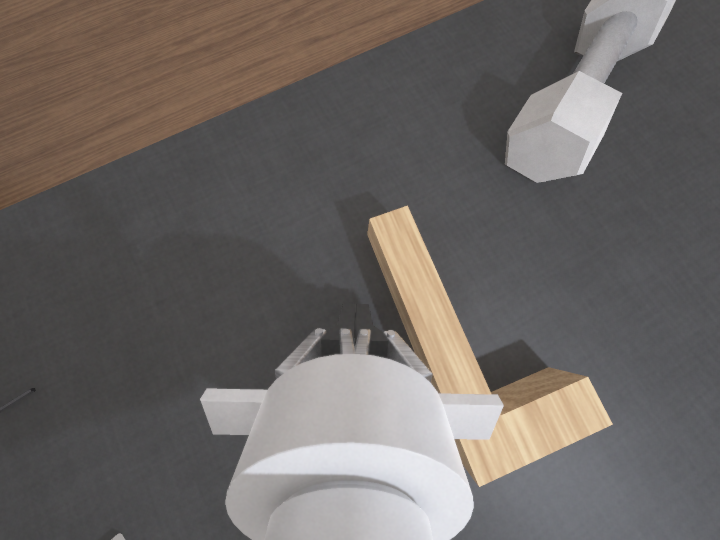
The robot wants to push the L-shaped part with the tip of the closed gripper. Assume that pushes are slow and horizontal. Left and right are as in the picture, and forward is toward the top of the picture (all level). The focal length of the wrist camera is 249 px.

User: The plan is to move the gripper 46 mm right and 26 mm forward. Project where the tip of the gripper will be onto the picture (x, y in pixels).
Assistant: (419, 279)

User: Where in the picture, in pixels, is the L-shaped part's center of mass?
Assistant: (458, 350)

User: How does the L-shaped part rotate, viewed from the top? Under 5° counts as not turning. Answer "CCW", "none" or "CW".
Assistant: CW

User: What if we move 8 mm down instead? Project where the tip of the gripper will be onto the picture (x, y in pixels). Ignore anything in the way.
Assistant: (355, 316)

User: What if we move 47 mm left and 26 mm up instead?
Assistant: (276, 315)

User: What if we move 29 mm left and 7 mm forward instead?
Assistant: (313, 305)

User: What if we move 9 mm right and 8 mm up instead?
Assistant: (369, 315)

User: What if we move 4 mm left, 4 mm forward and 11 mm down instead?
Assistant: (350, 310)

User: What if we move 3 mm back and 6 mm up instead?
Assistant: (355, 320)

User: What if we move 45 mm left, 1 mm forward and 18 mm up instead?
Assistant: (283, 314)
